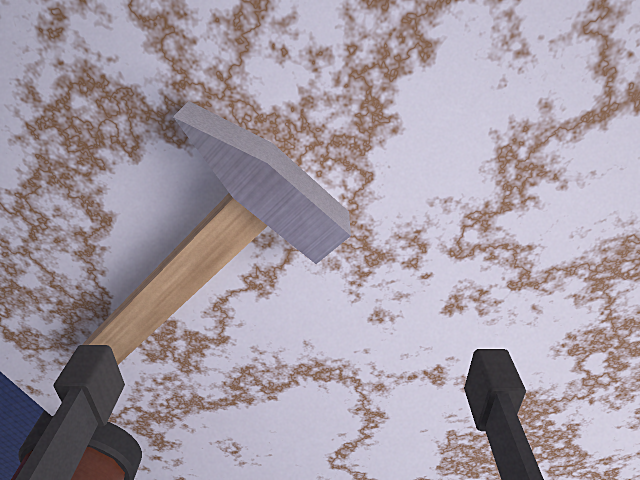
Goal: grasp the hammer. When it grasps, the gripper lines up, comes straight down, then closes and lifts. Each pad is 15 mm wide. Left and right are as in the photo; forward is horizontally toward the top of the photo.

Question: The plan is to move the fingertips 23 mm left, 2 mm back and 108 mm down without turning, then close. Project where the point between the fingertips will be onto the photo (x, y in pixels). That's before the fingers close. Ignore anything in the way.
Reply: [261, 200]

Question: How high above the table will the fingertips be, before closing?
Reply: 13 mm

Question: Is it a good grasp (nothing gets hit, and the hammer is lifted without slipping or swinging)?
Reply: Yes.
